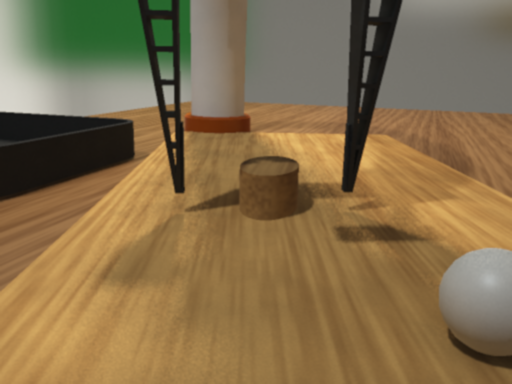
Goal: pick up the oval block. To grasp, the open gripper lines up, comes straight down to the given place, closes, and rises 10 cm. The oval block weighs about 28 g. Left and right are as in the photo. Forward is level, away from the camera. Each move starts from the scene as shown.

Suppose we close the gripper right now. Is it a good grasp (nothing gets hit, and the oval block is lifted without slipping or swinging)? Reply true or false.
true

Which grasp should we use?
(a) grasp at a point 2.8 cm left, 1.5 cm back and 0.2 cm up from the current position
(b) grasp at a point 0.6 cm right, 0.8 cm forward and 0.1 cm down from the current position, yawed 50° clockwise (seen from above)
(b)

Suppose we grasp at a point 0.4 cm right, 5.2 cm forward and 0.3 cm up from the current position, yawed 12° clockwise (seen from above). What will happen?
The fingers miss it, and close on air.

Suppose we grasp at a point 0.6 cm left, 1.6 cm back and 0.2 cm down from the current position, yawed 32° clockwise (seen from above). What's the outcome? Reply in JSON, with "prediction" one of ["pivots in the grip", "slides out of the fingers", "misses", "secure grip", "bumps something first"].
{"prediction": "slides out of the fingers"}

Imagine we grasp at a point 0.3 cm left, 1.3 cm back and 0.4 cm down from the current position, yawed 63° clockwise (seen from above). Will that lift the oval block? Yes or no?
No

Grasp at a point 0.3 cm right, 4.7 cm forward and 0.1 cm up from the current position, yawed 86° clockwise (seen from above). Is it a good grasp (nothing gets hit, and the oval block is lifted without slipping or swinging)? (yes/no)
no

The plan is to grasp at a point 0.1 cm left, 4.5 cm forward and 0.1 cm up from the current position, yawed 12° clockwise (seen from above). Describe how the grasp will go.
A finger catches its edge, and pushes it aside.

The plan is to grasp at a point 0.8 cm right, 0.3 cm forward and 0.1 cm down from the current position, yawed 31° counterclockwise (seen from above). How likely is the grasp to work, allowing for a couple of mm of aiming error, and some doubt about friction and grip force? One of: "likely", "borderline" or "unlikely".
borderline

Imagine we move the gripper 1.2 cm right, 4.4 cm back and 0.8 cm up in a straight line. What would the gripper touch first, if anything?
Nothing

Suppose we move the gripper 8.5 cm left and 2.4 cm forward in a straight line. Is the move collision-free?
No.
